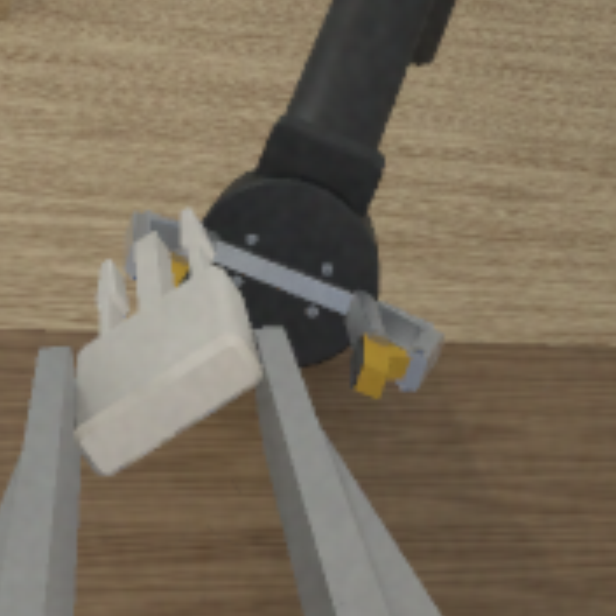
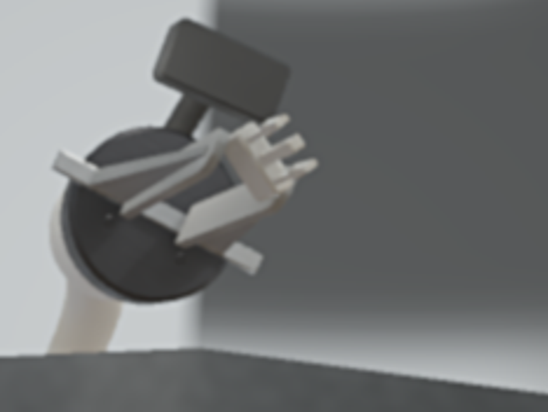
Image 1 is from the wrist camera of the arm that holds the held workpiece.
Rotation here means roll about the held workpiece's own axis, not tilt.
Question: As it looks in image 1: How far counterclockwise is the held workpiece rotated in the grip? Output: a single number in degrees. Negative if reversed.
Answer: +29

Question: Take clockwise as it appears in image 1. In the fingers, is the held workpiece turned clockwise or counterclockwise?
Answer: counterclockwise

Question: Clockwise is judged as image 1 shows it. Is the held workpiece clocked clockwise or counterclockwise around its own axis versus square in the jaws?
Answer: counterclockwise
